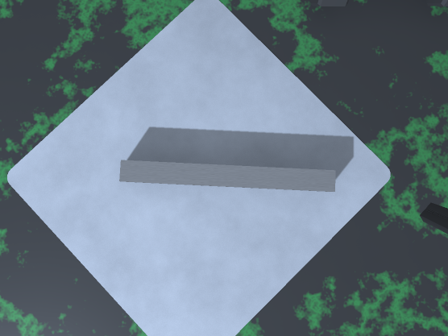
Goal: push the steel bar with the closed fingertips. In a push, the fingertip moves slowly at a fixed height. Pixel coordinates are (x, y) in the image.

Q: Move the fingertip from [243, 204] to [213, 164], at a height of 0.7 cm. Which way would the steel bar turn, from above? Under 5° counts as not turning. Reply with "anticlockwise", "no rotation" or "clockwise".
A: no rotation
